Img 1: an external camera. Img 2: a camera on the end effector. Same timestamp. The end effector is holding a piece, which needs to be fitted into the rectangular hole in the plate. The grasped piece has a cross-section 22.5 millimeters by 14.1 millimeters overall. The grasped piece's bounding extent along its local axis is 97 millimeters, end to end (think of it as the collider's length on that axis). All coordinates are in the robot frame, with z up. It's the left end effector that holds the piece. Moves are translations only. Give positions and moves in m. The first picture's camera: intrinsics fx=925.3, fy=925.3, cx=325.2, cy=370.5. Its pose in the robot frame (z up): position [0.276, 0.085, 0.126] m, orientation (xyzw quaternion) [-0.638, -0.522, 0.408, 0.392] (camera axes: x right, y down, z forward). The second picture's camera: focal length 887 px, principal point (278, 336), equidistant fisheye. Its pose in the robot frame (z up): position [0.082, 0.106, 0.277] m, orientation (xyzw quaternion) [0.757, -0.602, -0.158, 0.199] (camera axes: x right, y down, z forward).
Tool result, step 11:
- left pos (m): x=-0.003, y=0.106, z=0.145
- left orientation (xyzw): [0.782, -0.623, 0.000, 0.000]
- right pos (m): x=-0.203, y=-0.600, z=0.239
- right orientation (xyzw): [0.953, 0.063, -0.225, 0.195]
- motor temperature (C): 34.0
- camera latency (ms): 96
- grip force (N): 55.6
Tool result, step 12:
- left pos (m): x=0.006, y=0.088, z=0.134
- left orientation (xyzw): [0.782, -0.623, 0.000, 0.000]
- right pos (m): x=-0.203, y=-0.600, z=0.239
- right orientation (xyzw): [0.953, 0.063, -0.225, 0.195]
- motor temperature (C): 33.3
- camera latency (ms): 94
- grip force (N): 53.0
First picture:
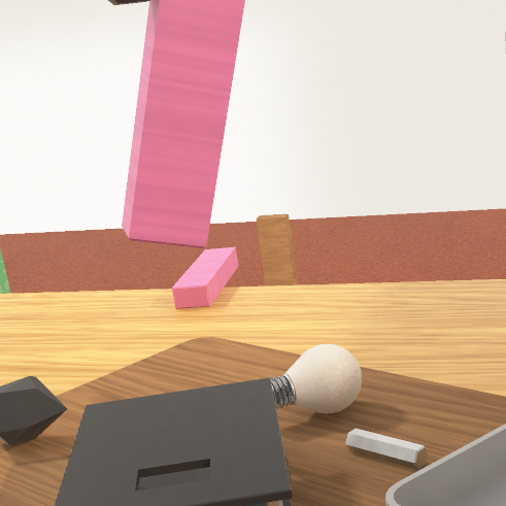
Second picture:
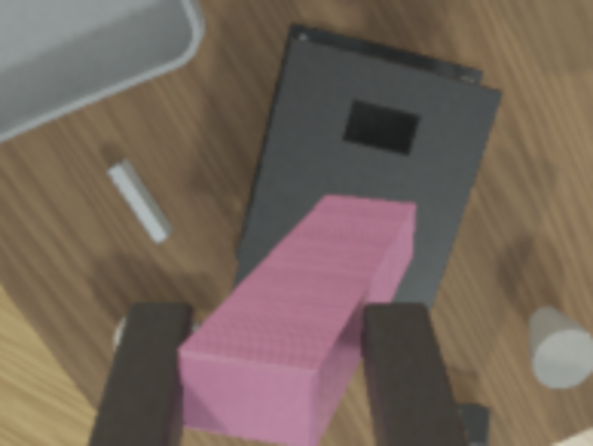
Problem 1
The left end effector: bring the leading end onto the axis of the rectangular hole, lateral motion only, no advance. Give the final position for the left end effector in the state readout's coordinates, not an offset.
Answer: x=0.013, y=0.079, z=0.134
